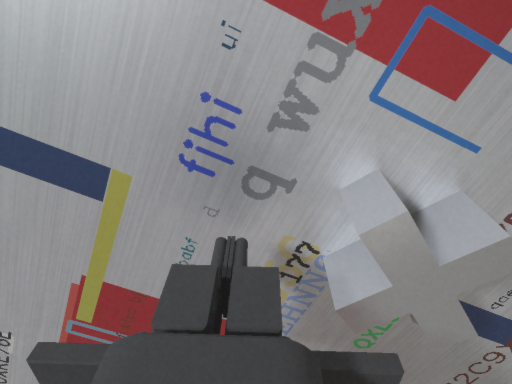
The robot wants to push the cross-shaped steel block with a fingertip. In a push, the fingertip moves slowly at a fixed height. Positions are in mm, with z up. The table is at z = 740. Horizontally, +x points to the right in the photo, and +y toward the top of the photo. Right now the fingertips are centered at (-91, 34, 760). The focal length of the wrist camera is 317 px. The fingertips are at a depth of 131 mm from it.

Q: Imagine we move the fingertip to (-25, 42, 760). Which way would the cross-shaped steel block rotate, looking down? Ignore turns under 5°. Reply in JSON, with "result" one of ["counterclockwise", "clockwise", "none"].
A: {"result": "clockwise"}

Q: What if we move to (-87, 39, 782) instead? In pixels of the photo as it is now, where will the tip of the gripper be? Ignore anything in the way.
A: (238, 286)

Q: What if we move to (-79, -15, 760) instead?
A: (260, 332)

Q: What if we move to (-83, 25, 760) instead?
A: (252, 272)
